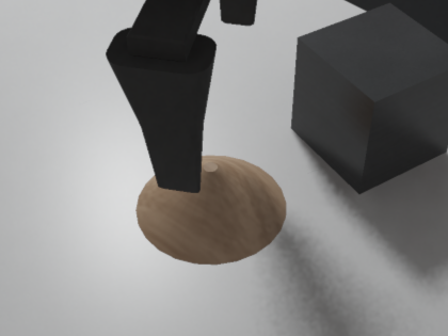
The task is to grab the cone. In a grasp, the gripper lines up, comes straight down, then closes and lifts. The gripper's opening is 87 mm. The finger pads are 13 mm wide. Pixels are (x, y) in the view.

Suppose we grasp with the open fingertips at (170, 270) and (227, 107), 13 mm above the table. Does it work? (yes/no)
no
